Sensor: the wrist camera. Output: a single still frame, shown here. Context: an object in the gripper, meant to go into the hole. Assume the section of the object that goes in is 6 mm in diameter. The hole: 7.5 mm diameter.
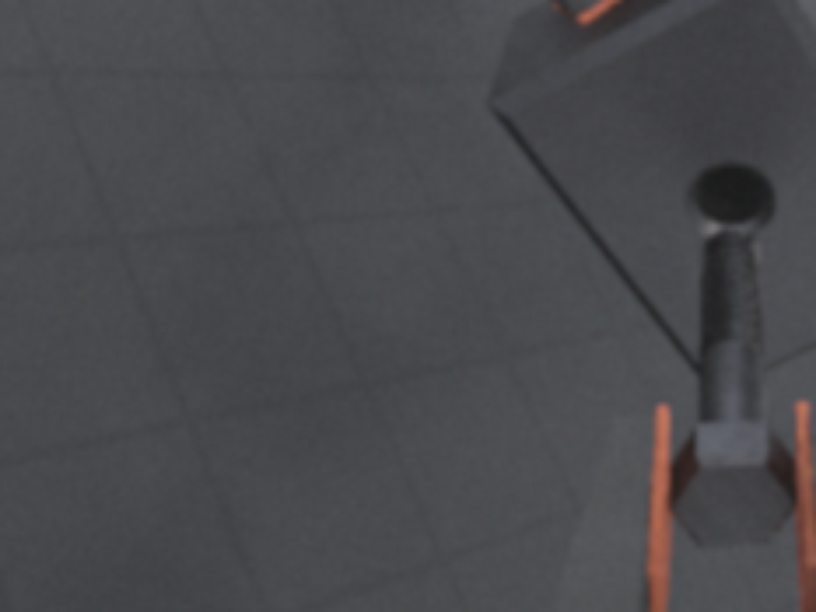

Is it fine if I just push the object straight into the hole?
Yes. It's lined up and straight, so guide it straight in.
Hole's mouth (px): [730, 202]
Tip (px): [731, 250]
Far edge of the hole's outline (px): [730, 232]
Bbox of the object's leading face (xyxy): [702, 226, 759, 274]
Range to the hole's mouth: 15.1 cm
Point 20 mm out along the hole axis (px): [731, 313]
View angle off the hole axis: 31 degrees
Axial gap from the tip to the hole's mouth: 9 mm
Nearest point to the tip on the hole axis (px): [731, 250]
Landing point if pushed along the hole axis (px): [730, 202]
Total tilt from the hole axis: 0 degrees
